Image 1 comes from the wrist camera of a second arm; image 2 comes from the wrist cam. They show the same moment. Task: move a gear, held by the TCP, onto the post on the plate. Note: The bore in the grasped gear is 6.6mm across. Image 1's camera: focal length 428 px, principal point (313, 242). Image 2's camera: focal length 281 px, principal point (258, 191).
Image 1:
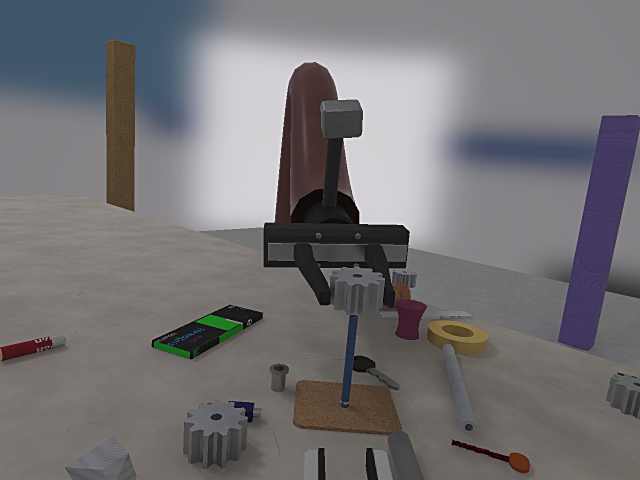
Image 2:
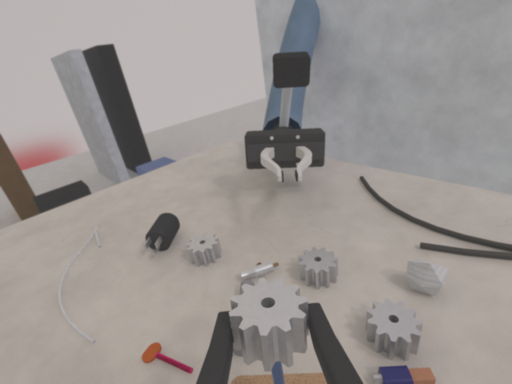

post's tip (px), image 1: (353, 316)
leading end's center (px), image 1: (355, 303)
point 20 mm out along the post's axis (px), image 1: (356, 288)
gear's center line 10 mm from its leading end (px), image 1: (356, 289)
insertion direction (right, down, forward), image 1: [-0.08, 0.98, 0.18]
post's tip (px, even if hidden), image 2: (273, 351)
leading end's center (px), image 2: (271, 335)
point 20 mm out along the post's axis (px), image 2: (268, 323)
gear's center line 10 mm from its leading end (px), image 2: (269, 319)
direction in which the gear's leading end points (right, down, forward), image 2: [0.09, 0.93, 0.35]
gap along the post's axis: 9.6 mm
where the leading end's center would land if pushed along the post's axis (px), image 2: (273, 348)
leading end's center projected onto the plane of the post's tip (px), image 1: (354, 317)

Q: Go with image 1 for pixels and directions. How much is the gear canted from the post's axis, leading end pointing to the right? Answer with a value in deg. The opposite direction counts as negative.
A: 2

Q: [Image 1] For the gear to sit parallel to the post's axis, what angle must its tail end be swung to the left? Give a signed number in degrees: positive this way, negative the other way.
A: -2

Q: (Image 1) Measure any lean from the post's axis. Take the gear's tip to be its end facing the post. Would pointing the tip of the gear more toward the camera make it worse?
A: No

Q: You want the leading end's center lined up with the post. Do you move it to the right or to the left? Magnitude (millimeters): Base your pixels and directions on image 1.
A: 0.3 mm left

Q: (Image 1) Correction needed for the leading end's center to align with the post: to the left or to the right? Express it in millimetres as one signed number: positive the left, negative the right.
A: 0.3
